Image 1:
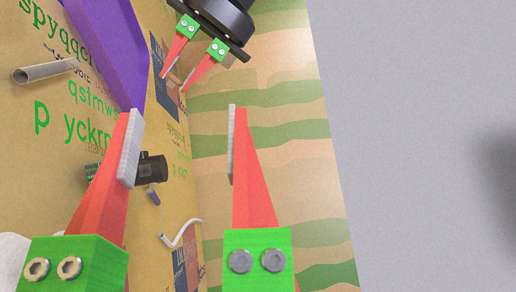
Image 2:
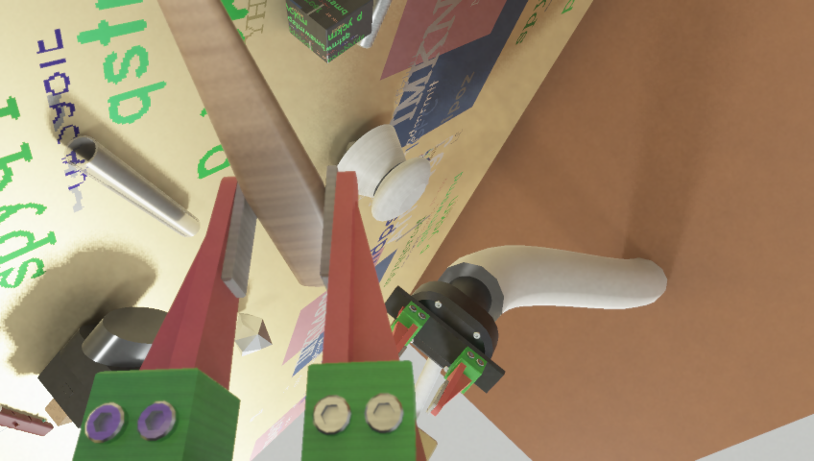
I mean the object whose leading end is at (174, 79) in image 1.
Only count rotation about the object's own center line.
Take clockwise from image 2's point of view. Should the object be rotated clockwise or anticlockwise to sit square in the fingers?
clockwise

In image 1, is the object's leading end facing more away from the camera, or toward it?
toward
